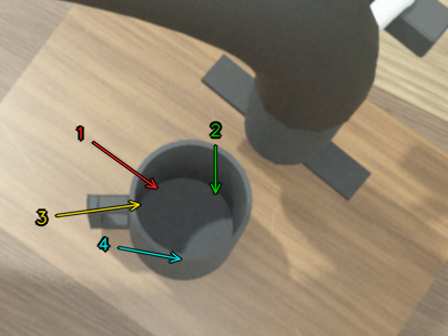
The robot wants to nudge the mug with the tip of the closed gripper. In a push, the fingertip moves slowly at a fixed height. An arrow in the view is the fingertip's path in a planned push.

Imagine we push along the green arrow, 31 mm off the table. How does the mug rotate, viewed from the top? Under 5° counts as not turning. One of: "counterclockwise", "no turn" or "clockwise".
clockwise
